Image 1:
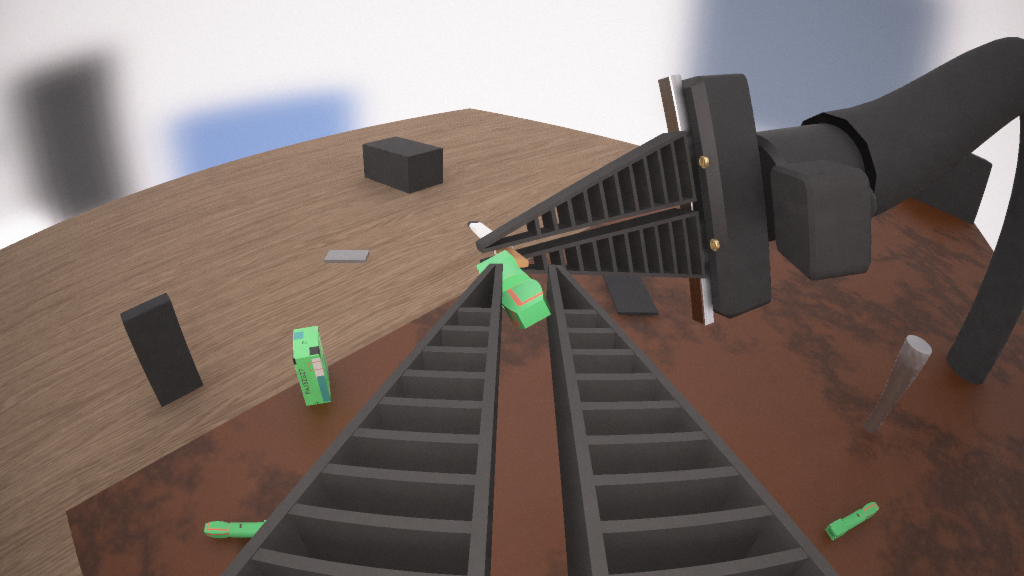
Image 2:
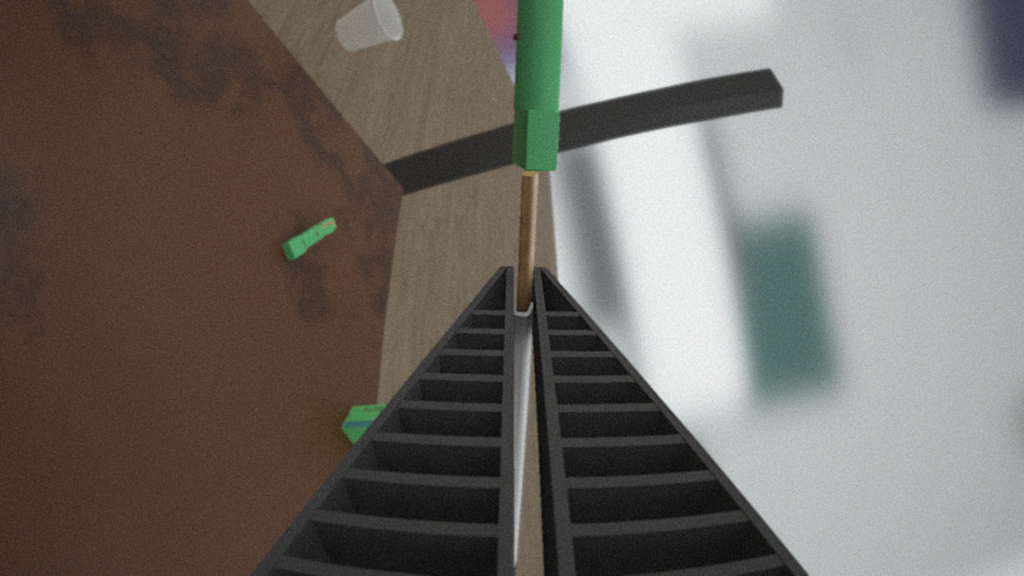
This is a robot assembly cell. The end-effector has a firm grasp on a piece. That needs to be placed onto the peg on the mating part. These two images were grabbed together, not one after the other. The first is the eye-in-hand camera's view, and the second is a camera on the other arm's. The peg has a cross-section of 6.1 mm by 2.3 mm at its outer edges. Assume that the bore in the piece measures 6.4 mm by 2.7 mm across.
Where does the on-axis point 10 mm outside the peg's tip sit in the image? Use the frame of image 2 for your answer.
(532, 120)

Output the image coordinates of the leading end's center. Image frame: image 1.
(495, 266)

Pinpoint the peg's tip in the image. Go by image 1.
(518, 263)

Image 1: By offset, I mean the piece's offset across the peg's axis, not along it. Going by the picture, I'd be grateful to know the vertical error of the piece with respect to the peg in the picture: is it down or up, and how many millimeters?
Down, 1 mm

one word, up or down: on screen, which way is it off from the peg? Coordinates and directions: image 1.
down

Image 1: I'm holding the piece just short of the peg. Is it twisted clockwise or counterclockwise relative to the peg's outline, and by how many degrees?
Counterclockwise, 27 degrees.

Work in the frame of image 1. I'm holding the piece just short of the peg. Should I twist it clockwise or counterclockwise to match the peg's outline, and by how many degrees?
Clockwise, 27 degrees.

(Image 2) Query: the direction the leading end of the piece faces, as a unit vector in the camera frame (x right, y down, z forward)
[-0.03, 0.92, 0.40]

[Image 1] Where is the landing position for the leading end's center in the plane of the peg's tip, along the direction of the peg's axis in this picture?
(495, 266)

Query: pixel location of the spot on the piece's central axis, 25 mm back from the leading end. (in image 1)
(510, 284)

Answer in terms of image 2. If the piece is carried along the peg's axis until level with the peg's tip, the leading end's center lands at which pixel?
(533, 167)

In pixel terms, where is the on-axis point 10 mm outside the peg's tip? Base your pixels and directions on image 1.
(525, 269)

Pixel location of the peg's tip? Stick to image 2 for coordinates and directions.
(530, 173)

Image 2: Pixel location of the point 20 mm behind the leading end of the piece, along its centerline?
(538, 68)

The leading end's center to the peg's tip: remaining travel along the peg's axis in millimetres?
0 mm

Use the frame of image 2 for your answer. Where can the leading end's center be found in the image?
(533, 167)

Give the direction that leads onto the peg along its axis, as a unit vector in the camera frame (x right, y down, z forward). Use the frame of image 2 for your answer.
[-0.03, 0.92, 0.40]

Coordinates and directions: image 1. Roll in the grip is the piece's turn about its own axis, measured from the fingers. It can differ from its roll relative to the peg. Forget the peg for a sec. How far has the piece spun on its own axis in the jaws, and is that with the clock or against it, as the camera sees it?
28 degrees against the clock
